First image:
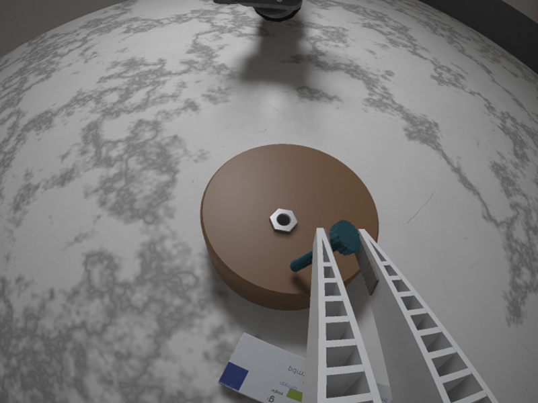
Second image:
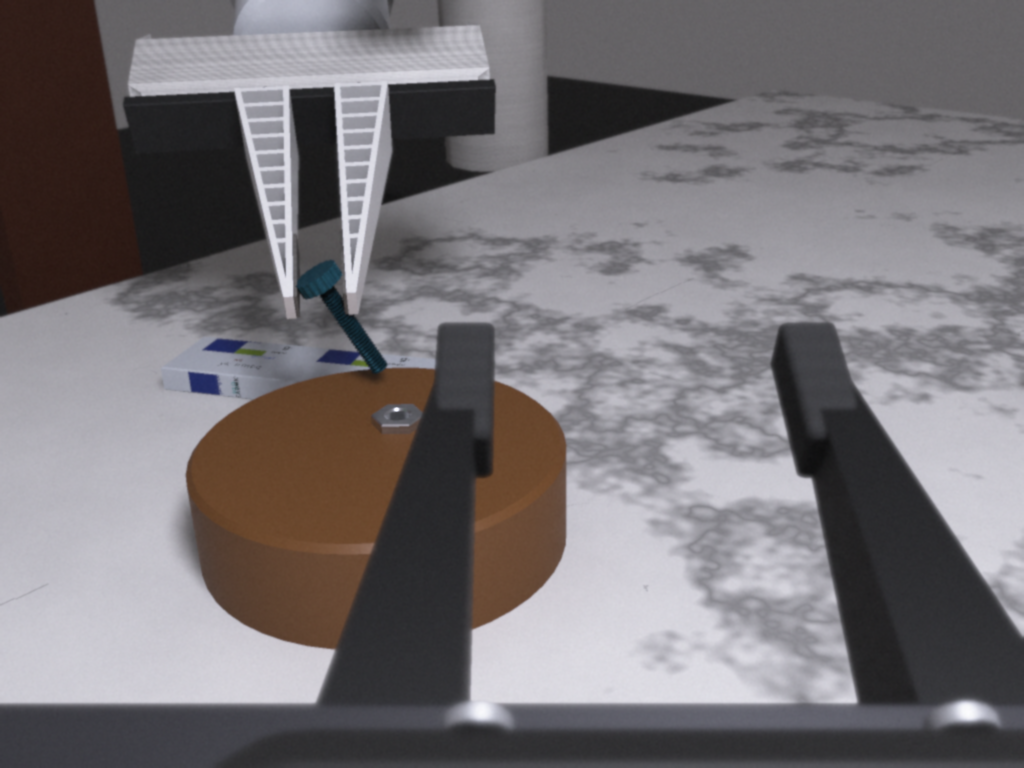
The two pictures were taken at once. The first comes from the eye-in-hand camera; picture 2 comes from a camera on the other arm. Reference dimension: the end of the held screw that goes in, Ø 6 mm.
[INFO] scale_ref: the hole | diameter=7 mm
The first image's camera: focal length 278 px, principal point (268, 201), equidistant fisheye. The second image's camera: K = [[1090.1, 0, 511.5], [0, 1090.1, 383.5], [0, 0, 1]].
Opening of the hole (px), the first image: (283, 219)
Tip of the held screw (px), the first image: (294, 266)
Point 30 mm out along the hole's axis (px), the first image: (291, 186)
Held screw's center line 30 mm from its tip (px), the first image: (335, 243)
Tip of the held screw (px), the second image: (380, 368)
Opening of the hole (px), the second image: (397, 414)
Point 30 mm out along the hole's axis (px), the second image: (390, 321)
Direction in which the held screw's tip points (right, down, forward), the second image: [0.48, 0.76, 0.44]
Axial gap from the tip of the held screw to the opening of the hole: 2 mm
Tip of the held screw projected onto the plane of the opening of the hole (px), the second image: (381, 375)
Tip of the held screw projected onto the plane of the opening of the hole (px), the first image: (293, 268)

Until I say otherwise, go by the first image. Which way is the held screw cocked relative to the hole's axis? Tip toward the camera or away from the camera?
Toward

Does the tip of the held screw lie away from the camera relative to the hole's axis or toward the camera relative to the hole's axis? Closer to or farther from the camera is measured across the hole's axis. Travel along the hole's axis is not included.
Toward

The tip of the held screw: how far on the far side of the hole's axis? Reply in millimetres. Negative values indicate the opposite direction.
-27

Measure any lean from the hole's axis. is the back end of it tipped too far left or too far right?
right

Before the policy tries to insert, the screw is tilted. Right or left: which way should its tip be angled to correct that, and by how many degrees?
Right, 26 degrees
